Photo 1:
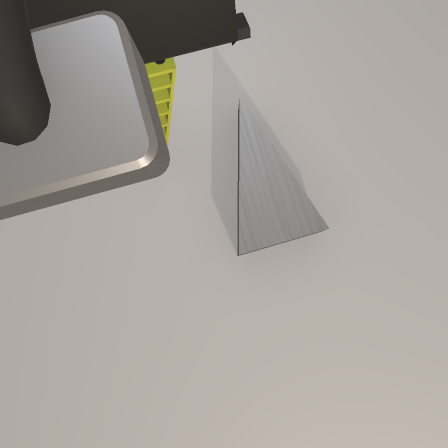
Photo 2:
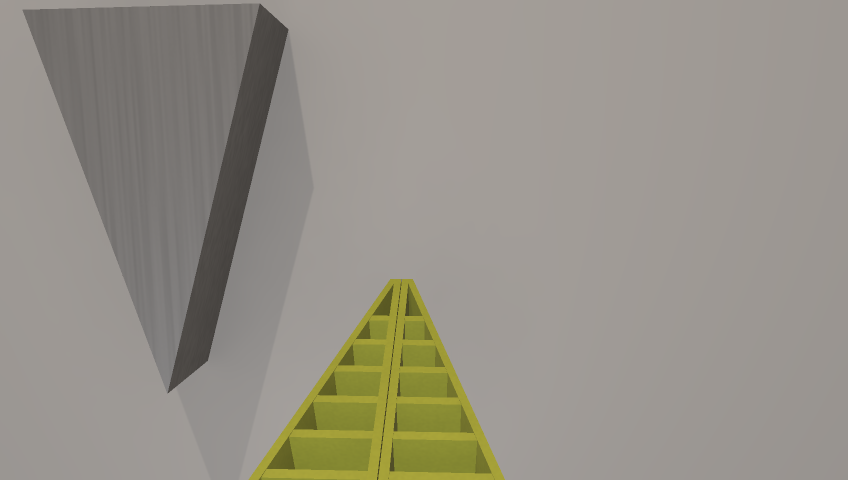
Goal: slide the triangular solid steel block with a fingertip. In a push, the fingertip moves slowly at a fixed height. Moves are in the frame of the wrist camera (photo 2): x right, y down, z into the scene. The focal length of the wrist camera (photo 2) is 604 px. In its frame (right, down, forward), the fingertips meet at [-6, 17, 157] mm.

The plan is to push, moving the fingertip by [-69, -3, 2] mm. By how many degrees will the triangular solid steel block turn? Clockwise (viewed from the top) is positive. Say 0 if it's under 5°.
27
